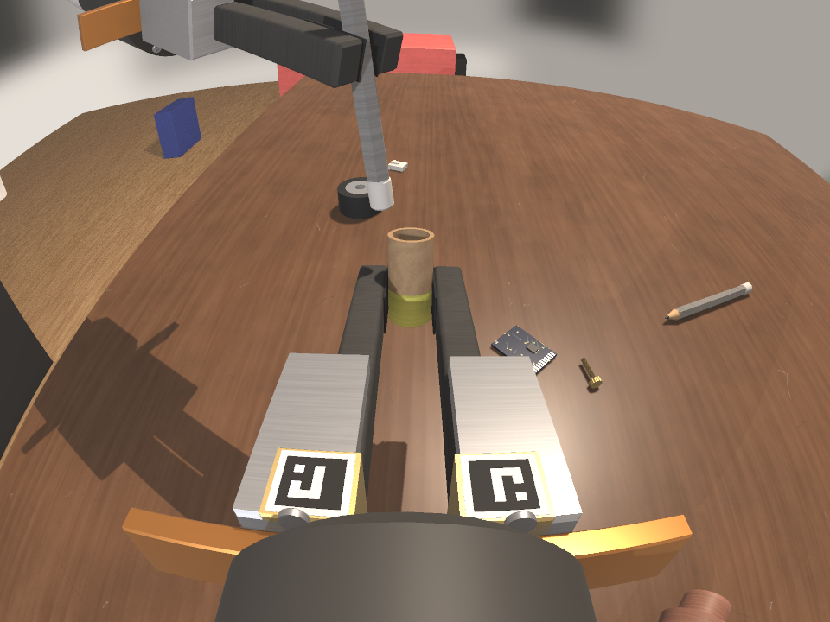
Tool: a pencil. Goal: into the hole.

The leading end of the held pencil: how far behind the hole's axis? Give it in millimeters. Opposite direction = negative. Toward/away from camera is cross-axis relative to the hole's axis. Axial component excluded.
8.3

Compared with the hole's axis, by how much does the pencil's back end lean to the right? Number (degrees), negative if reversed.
-7

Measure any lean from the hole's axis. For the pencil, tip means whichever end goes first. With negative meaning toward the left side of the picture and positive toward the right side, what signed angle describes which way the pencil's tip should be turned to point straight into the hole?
-7°

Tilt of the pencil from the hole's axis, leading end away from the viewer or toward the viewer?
away

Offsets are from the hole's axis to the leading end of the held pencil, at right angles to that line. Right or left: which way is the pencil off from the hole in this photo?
It's off to the left.

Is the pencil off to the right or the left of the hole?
It's off to the left.

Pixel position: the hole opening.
[411, 234]

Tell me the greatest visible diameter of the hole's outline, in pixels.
37 px

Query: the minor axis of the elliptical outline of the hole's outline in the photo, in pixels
12 px

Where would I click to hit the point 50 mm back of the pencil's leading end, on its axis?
[362, 77]

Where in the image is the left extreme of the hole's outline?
[392, 234]

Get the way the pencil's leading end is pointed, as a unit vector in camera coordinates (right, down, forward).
[0.10, 0.77, 0.63]

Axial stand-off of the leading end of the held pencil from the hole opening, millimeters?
8.6 mm

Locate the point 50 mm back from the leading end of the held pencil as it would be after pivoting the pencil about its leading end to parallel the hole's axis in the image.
[382, 74]

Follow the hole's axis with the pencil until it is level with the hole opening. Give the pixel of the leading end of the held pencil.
[382, 227]

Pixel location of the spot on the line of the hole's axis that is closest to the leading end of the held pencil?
[411, 212]
